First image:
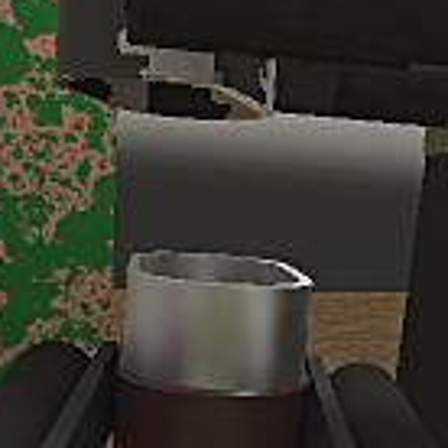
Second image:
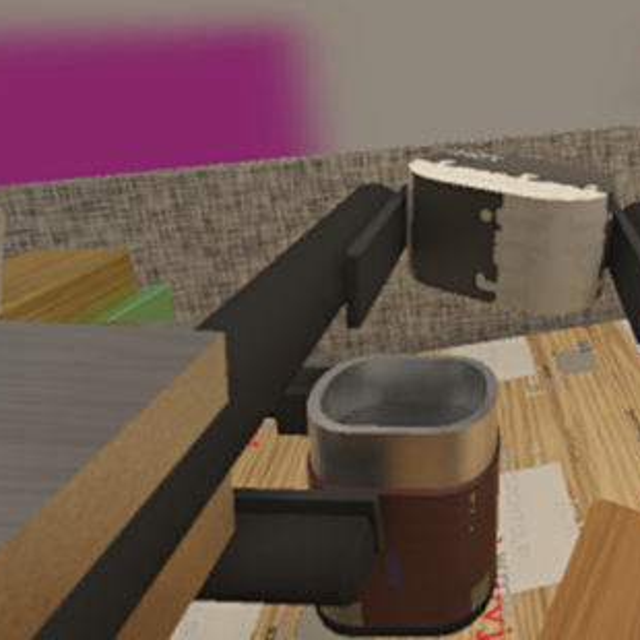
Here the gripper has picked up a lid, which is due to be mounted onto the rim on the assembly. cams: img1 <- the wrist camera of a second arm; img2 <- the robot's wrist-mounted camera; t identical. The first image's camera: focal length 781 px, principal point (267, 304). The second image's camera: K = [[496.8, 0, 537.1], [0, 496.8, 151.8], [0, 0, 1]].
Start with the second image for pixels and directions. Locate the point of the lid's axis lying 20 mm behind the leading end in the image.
(511, 183)

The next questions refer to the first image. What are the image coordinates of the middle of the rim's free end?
(215, 267)

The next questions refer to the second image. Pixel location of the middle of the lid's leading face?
(504, 271)

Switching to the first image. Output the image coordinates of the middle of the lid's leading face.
(171, 101)

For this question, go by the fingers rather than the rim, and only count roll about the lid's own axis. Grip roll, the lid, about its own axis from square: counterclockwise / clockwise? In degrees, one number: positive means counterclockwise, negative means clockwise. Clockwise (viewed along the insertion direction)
-22

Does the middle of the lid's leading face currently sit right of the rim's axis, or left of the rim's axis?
Left

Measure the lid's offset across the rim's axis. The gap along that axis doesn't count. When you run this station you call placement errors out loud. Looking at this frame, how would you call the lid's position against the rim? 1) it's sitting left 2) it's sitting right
1

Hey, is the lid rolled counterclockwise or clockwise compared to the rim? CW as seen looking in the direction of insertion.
Clockwise

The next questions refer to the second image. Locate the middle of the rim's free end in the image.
(406, 389)

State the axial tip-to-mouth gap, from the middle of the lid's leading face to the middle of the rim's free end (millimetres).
24 mm

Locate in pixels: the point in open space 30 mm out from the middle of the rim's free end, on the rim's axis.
(404, 257)

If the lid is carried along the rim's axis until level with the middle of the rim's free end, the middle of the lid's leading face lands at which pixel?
(502, 369)

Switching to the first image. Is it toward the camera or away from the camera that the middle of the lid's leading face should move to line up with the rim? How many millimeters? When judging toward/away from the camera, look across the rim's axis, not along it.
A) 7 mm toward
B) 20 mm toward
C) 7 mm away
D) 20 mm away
B

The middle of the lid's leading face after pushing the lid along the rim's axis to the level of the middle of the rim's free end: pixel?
(162, 250)

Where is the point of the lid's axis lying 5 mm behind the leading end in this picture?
(173, 69)

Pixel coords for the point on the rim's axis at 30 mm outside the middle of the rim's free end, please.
(231, 48)

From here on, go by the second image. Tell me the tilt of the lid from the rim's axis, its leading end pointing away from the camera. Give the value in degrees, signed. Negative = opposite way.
0
